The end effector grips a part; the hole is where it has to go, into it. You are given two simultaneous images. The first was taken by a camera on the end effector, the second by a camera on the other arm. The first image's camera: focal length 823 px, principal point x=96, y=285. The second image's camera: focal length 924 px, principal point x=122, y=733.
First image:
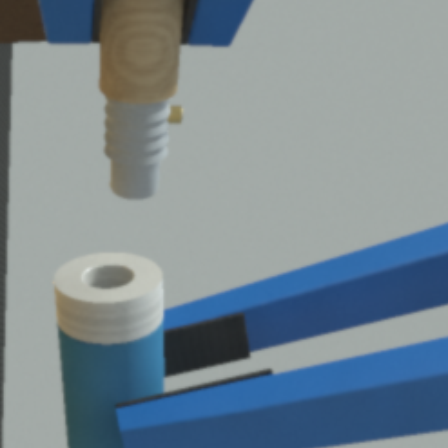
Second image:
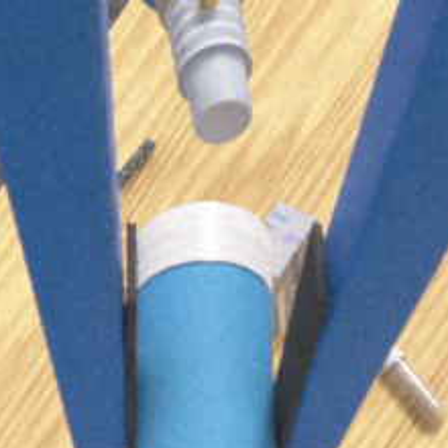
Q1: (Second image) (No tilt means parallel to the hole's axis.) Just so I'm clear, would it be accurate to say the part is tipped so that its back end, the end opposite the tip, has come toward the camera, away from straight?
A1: Yes
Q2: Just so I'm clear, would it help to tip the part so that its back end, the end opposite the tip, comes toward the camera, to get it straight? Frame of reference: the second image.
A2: No
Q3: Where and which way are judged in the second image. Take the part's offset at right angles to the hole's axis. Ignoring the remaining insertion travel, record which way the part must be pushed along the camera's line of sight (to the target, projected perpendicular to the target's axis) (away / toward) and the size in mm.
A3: Away, 5.7 mm
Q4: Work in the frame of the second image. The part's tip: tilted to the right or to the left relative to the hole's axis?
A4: right
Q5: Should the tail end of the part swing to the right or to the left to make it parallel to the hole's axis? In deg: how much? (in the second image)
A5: right, 9 degrees
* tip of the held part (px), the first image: x=134, y=188
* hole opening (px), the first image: x=108, y=276
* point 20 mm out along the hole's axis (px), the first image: x=103, y=179
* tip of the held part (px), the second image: x=223, y=123
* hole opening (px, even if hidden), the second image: x=201, y=250
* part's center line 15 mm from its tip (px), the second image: x=206, y=33
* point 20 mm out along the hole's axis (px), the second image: x=199, y=134
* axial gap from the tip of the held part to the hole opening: 16.7 mm
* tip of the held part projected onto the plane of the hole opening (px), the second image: x=225, y=224
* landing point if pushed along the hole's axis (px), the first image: x=136, y=266
